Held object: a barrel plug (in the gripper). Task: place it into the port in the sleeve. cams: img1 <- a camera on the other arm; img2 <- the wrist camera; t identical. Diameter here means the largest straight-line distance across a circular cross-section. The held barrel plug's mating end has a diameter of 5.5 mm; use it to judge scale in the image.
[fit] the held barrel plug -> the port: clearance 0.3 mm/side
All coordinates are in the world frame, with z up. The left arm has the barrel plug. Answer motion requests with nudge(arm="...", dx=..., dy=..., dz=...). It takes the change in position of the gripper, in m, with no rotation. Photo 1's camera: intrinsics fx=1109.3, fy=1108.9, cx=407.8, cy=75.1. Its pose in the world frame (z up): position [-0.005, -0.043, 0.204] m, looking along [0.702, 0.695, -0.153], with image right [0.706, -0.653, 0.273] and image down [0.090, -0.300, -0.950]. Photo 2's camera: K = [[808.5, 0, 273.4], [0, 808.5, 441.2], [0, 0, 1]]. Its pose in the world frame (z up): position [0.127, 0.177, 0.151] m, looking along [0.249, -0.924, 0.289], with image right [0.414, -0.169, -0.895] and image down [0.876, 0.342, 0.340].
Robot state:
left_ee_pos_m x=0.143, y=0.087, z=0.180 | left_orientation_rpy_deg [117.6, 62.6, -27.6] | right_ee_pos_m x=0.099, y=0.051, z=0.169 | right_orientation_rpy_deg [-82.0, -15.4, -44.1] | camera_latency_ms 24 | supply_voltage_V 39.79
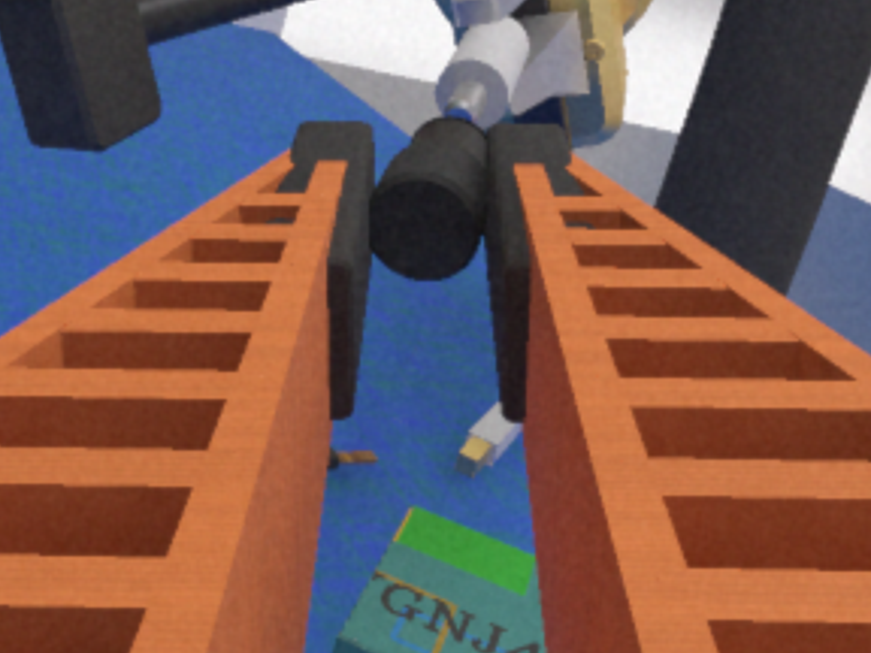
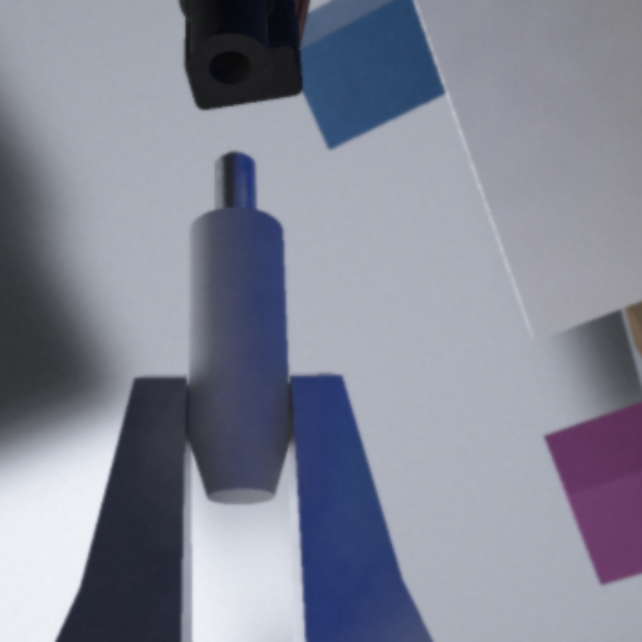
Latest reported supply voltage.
39.79 V
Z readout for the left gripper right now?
0.180
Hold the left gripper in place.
nudge(arm="left", dx=0.000, dy=0.000, dz=0.000)
